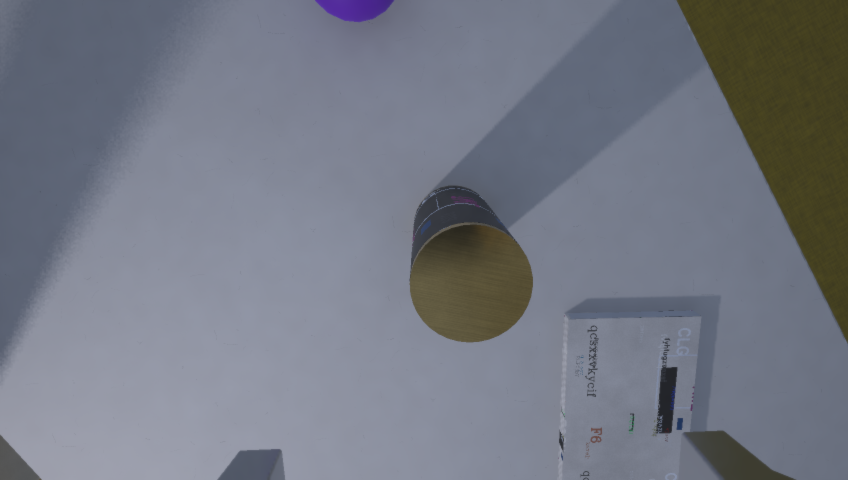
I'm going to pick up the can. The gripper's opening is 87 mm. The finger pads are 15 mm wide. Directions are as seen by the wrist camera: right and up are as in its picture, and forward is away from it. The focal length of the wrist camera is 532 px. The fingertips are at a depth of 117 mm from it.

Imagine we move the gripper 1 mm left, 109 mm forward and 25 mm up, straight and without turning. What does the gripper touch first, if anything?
Nothing

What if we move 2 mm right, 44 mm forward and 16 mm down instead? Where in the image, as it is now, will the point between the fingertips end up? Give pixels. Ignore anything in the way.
(472, 460)

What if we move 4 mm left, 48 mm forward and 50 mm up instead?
(453, 242)

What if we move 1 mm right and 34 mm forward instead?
(472, 418)

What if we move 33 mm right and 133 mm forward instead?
(520, 348)

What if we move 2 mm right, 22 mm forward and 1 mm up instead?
(482, 428)
